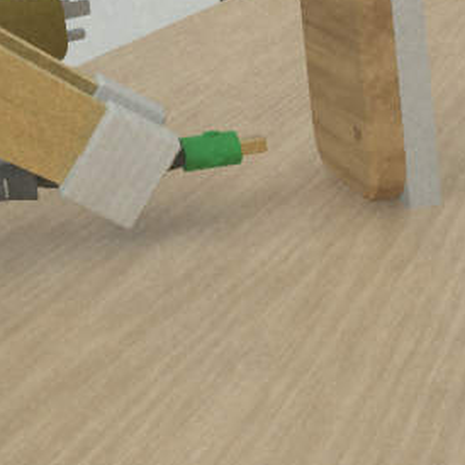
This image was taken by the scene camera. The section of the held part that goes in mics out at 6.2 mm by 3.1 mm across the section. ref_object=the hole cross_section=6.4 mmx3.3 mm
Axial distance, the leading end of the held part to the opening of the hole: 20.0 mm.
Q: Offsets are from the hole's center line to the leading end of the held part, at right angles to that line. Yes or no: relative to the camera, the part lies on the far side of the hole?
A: Yes
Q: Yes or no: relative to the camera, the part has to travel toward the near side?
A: Yes
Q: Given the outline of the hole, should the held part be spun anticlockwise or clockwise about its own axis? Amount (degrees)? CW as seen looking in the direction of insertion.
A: Hard to tell from this view: probably between 17.0° clockwise and 11.0° anticlockwise. I'd look again from closer, or from another side.
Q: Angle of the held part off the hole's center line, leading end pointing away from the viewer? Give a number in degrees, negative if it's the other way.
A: -0.1
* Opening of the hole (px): [357, 135]
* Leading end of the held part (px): [264, 143]
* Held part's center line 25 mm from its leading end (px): [149, 159]
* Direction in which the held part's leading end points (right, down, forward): [0.98, -0.13, 0.15]
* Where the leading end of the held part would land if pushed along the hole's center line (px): [353, 130]
